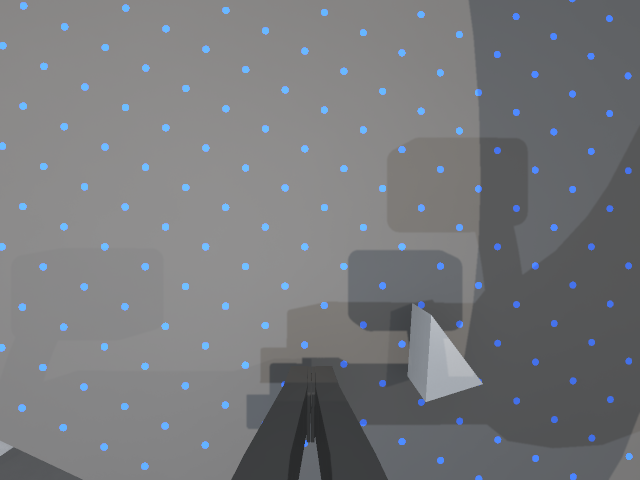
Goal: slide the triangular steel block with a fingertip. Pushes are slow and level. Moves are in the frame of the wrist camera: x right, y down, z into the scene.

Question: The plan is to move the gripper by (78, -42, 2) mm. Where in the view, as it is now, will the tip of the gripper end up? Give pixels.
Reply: (457, 305)

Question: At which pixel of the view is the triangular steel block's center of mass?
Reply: (435, 355)

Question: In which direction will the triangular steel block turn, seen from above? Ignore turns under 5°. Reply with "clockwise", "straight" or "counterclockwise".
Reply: clockwise
